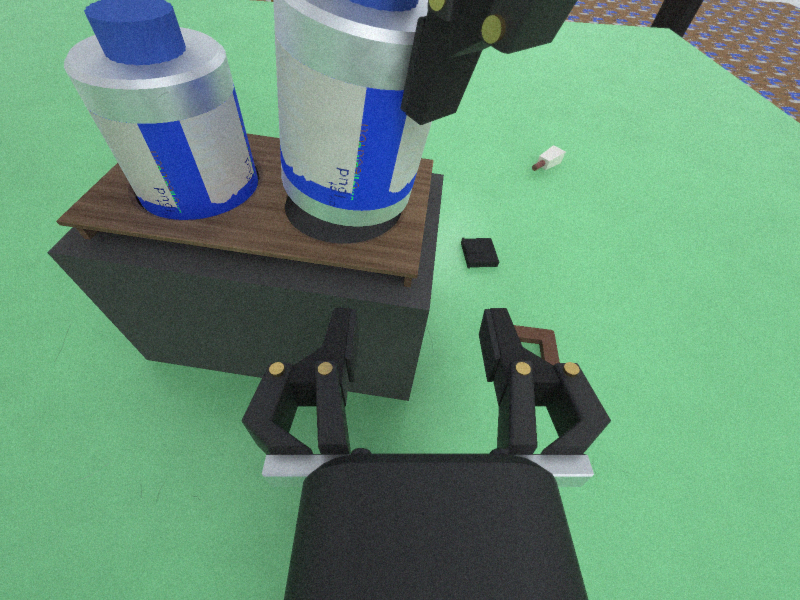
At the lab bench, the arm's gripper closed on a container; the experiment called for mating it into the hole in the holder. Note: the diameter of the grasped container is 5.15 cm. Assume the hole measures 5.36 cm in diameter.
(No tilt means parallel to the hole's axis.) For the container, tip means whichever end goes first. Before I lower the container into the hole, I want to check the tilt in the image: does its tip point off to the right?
No

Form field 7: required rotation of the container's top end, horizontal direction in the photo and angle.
Left, 8°

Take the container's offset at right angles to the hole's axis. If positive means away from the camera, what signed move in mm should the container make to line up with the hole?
+10.1 mm

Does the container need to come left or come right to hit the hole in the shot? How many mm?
Left, 1.8 mm

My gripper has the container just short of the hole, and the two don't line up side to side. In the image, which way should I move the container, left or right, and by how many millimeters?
Left, 1.8 mm

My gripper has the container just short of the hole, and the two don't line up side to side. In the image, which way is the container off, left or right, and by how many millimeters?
Right, 1.8 mm

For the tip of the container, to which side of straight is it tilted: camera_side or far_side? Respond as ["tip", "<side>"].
["tip", "far_side"]
